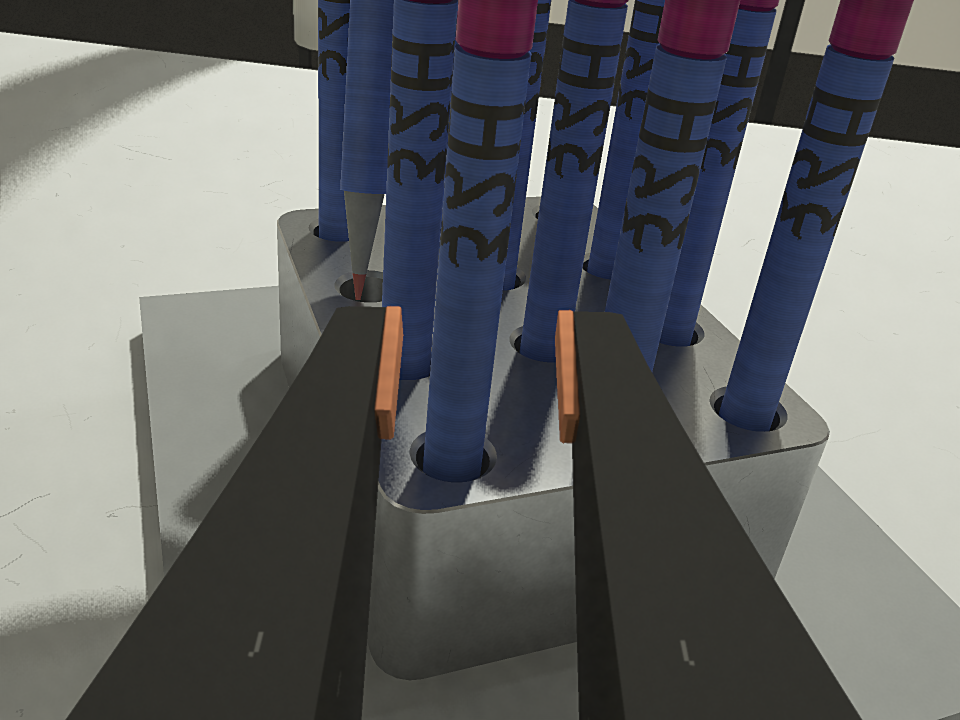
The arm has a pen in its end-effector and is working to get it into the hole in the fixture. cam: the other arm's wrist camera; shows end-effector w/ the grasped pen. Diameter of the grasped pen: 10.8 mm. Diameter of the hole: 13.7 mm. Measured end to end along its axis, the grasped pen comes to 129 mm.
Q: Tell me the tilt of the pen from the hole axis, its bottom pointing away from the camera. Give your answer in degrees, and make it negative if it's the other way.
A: -18
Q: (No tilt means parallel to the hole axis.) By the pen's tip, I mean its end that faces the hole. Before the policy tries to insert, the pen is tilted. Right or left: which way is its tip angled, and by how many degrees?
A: Left, 2 degrees
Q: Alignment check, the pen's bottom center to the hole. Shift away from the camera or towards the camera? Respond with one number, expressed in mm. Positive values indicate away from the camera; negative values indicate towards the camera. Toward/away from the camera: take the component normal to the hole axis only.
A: +7.5
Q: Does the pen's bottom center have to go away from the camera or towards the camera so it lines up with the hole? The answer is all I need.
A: Away
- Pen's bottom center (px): [357, 299]
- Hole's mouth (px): [368, 285]
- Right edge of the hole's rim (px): [397, 286]
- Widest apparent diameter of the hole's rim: 57 px
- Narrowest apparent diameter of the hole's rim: 27 px
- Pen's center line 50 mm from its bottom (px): [371, 76]
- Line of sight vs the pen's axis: 79°
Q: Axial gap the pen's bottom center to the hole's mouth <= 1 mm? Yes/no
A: Yes
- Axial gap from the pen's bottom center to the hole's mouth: 0.3 mm
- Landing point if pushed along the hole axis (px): [357, 300]
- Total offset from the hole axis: 7.8 mm
